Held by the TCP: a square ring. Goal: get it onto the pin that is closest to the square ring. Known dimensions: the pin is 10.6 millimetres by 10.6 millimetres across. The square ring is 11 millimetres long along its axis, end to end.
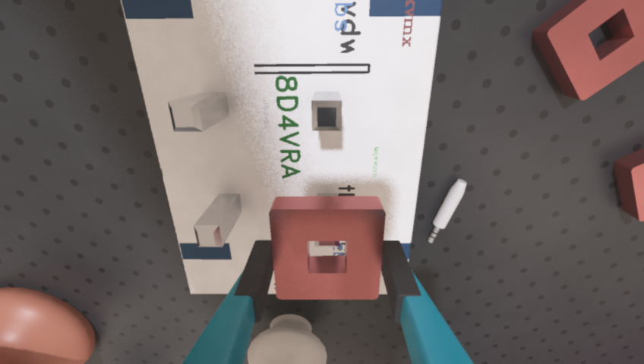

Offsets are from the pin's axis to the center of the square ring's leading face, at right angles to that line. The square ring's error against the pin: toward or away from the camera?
Away
